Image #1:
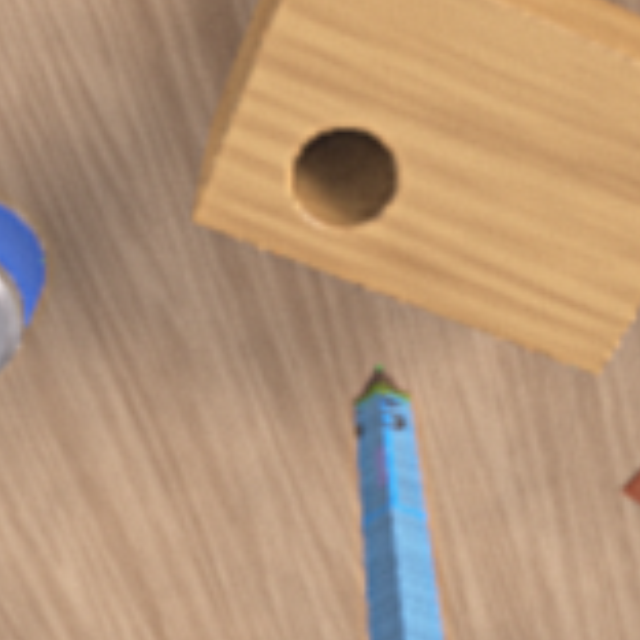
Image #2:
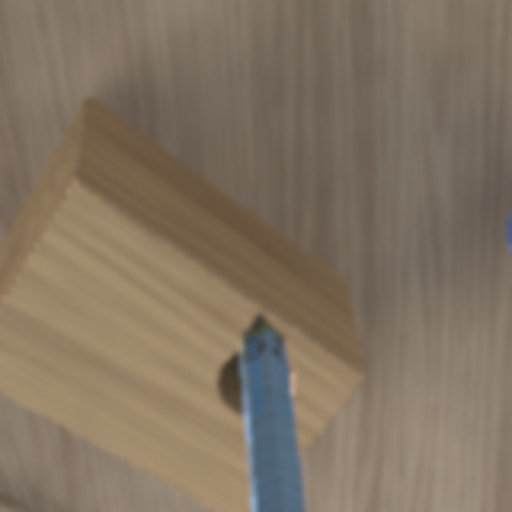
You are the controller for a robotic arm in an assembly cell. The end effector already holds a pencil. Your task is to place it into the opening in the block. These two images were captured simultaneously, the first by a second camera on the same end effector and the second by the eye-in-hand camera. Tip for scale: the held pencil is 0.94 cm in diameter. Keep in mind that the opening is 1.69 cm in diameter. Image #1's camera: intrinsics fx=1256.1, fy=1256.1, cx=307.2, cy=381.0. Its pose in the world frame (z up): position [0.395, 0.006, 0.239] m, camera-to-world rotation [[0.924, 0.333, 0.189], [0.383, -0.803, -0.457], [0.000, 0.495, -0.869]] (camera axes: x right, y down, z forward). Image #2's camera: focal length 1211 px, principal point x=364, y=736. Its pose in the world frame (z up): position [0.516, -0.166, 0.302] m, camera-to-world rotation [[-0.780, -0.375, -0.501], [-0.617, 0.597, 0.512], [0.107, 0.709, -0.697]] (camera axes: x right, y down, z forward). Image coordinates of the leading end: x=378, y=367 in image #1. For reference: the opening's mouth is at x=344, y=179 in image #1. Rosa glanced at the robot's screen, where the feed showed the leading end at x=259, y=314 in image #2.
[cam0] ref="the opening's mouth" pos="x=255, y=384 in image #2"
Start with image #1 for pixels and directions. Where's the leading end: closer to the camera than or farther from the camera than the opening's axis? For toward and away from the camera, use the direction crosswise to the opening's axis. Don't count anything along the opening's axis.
Farther
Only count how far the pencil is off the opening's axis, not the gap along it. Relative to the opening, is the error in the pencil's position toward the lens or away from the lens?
Away from the lens
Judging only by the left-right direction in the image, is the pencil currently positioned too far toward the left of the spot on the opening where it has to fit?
No
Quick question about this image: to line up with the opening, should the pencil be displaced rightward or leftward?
It should be displaced leftward.
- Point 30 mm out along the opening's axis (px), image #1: x=349, y=257
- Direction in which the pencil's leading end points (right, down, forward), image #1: [0.00, -0.49, 0.87]
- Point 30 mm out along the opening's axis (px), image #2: x=261, y=456
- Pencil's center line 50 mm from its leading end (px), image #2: x=272, y=448
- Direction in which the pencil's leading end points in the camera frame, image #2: [-0.11, -0.71, 0.70]
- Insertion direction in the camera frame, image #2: [-0.11, -0.71, 0.70]
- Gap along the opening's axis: 17.0 mm
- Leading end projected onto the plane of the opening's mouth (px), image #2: x=255, y=277
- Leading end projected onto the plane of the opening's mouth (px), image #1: x=373, y=318
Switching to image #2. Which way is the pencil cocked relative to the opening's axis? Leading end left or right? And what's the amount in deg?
0°
